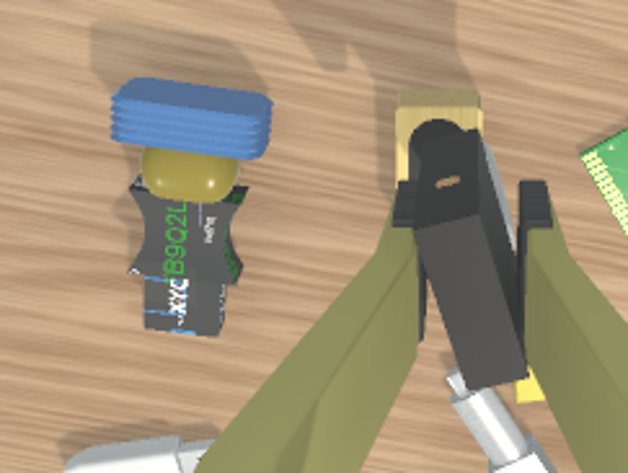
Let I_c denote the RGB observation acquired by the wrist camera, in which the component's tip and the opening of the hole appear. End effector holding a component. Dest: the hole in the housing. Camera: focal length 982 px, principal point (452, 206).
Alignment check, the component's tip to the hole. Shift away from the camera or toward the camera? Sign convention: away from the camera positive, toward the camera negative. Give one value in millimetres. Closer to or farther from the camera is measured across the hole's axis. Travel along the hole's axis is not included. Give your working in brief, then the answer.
Tip at (473, 193), hole at (438, 180)
Gap along the axis ≈ 9.9 mm
Pushed straight in, it lands at (472, 176)
Its miss has a component of 3.2 px toward the camera
Scale that way ≈ 3.93 px/mm
Offset = 3.2 / 3.93 = 0.8 mm
Final answer: 0.8
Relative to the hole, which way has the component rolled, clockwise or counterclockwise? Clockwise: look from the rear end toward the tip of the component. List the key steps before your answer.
Across its tip, its midline runs from (445, 200) to (501, 185)
Matched to the hole, that would run from (443, 192) to (502, 193)
So it's rolled about 16° counterclockwise
Final answer: counterclockwise
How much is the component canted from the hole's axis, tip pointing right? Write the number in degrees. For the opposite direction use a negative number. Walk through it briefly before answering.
Tip at (473, 193)
30 mm back along its center line: (473, 255)
If it were straight, that would be at (476, 253)
The difference has a component of 3.6 px left
At about 5.04 px/mm, that's 3.6 / 5.04 = 0.7 mm
Its rear end leans asin(0.7 / 30) = 1° that way, so its tip points right
Final answer: 1
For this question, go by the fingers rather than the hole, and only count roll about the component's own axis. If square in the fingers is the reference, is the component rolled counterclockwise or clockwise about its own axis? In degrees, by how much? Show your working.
Across its tip, its midline runs from (445, 200) to (501, 185)
Square in the fingers, that would run from (443, 193) to (502, 193)
So it's rolled about 16° counterclockwise
Final answer: 16° counterclockwise
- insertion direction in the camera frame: [0.00, -0.41, 0.91]
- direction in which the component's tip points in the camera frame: [0.02, -0.43, 0.90]
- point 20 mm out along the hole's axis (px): (438, 215)
